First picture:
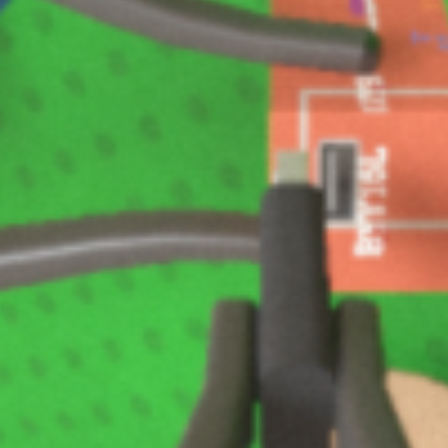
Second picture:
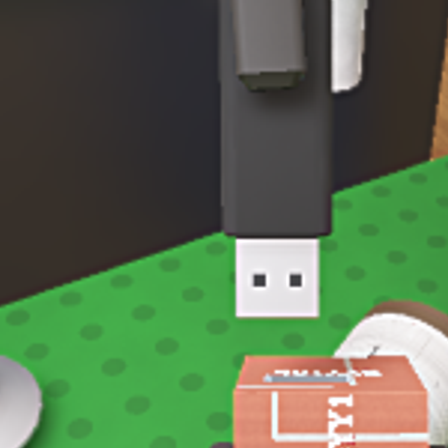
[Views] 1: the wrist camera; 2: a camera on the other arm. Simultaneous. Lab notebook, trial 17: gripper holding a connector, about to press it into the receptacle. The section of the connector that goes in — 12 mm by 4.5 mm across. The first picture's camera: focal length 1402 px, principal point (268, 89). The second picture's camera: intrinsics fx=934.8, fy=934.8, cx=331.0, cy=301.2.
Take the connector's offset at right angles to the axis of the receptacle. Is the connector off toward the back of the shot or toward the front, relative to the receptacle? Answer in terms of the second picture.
Toward the front
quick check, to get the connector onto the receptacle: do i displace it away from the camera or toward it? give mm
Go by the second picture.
away from the camera, 7 mm
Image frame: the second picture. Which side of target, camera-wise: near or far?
Near.
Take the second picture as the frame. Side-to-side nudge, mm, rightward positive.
5 mm
